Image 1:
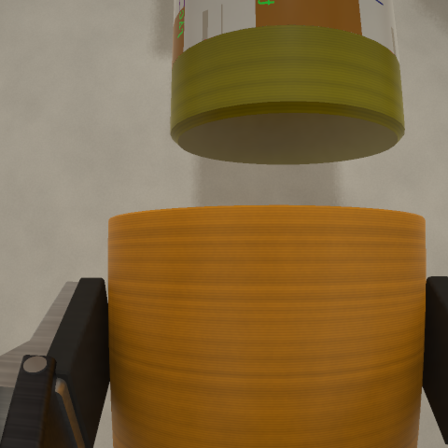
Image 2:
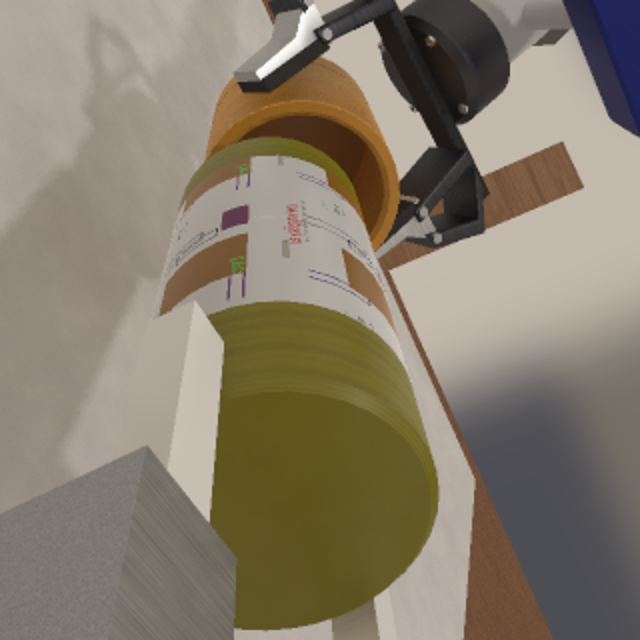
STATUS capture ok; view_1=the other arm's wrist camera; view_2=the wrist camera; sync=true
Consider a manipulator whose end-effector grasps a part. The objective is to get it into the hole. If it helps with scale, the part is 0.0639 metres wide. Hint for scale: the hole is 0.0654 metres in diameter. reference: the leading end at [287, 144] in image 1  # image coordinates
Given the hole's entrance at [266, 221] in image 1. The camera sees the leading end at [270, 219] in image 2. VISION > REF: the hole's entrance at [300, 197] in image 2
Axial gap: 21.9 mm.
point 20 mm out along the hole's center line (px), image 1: [266, 142]
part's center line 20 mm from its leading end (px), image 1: [286, 76]
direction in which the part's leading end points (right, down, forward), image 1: [0.00, 1.00, -0.03]
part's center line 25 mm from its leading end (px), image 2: [271, 252]
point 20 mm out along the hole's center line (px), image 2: [303, 219]
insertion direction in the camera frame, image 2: [-0.09, -0.38, 0.92]
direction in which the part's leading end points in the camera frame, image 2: [-0.09, -0.38, 0.92]
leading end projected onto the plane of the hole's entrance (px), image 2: [269, 195]
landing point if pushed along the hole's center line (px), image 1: [289, 224]

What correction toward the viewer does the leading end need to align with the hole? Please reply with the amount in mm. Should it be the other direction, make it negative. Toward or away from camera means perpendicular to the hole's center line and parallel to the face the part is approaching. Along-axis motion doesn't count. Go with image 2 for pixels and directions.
-1.9

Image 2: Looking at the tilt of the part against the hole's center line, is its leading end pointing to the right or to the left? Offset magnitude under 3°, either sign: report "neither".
neither

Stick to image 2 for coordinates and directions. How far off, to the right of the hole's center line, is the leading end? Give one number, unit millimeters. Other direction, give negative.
-11.7

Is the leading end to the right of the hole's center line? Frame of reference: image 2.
no

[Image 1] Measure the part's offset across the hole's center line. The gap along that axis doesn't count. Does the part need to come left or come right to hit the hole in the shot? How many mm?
Left, 5.7 mm

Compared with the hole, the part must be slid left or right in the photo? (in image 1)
Left
